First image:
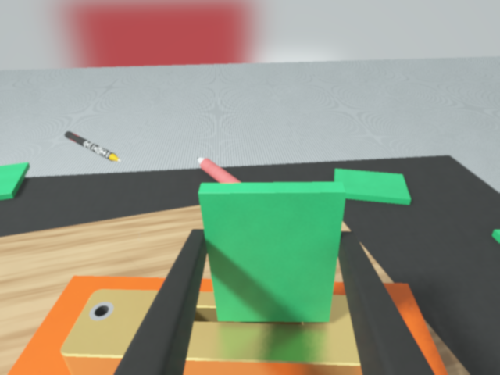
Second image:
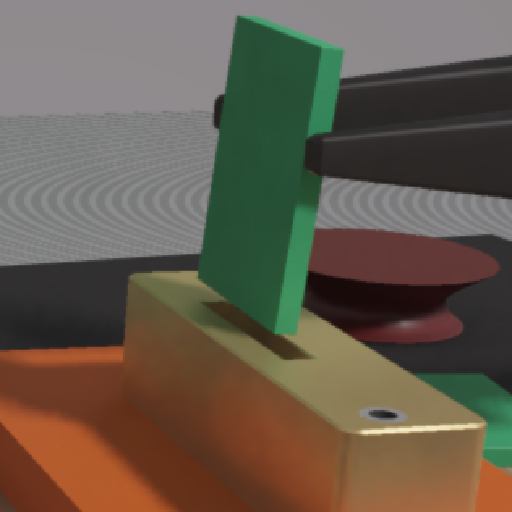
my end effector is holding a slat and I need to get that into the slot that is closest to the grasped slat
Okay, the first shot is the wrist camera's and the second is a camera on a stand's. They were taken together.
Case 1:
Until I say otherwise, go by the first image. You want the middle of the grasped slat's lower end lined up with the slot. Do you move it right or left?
Left

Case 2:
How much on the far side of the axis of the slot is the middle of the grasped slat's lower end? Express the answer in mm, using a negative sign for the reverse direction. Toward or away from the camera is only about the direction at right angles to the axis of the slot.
-2.9

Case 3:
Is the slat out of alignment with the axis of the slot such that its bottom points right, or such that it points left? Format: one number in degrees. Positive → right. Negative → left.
+1

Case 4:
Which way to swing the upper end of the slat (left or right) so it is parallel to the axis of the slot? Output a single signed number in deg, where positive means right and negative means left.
+1

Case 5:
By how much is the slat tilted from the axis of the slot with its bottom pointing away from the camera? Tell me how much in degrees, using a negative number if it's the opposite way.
+3

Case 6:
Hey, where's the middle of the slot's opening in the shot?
(245, 314)

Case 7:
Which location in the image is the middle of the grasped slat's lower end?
(273, 315)

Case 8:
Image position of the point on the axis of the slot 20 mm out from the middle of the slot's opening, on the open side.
(245, 287)

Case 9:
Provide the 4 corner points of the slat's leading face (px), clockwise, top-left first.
(219, 309), (327, 310), (329, 322), (218, 321)

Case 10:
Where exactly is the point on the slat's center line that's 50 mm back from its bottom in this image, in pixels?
(272, 241)

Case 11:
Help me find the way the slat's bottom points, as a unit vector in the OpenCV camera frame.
[0.03, 0.84, 0.55]

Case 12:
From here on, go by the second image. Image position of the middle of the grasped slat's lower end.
(244, 305)

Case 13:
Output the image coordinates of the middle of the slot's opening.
(256, 329)

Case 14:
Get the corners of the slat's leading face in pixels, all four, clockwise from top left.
(196, 278), (217, 279), (296, 335), (274, 334)

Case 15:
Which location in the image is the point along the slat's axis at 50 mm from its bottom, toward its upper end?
(272, 132)

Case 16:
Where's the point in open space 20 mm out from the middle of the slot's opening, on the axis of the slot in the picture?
(262, 259)

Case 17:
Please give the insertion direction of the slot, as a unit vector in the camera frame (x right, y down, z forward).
[-0.05, 0.94, 0.32]

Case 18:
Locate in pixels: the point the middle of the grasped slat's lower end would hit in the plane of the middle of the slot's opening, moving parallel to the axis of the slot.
(243, 315)

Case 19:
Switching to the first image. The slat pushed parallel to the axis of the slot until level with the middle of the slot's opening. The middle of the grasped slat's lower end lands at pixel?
(273, 319)
